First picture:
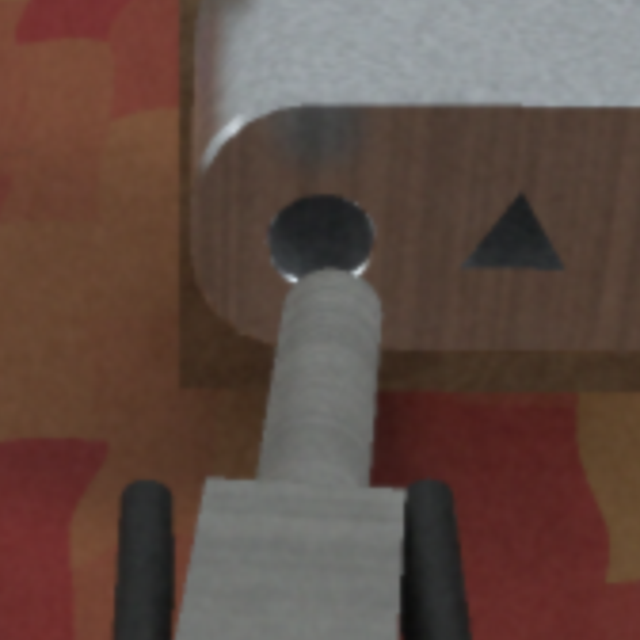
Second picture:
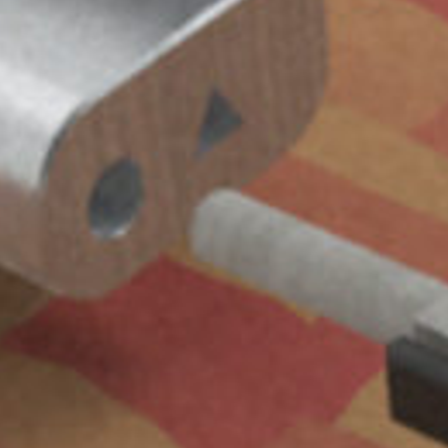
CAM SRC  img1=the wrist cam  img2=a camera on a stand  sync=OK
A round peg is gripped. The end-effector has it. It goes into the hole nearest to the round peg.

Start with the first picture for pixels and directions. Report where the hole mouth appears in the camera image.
(321, 241)

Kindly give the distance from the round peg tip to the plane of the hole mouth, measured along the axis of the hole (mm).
16.4

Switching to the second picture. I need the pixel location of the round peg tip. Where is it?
(212, 222)

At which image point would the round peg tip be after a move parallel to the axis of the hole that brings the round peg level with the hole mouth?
(117, 179)

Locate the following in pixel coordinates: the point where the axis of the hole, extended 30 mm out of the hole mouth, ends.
(292, 279)

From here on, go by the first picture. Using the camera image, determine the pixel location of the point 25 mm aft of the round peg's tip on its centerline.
(317, 441)

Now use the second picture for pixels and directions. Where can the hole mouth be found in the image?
(117, 198)

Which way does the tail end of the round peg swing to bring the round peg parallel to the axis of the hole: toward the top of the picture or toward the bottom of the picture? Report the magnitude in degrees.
0°

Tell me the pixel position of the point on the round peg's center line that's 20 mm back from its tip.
(320, 272)

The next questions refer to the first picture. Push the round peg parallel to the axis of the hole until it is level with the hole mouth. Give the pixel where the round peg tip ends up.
(326, 218)

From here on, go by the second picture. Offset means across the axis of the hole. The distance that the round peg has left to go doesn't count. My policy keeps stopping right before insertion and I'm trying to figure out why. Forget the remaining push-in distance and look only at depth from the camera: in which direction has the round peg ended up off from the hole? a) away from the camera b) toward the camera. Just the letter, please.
b

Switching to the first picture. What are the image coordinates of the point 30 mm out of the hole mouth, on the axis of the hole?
(332, 415)

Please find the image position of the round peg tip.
(332, 308)

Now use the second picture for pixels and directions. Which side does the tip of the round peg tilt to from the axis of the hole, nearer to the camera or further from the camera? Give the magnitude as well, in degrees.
9° further

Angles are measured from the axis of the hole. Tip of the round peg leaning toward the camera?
No

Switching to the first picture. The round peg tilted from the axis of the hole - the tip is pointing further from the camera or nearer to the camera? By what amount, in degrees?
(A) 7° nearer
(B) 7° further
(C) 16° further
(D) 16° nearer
B

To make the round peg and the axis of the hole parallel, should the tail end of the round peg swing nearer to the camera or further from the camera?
further
